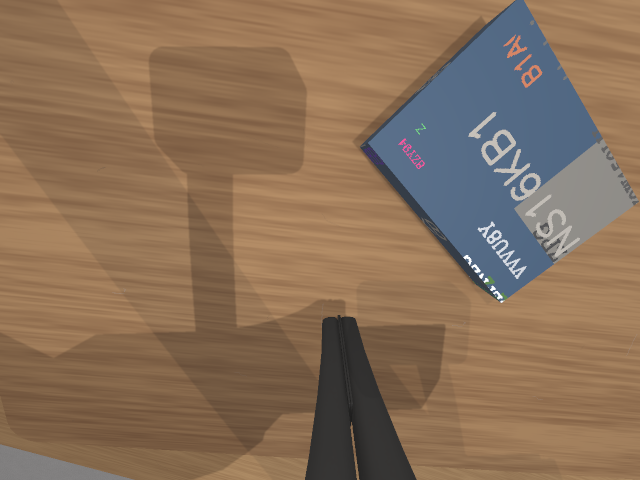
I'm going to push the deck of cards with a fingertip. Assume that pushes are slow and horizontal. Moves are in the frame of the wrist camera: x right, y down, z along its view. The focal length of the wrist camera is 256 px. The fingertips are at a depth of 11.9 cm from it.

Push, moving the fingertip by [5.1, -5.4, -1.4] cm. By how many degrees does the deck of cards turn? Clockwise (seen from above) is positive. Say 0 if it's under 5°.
0
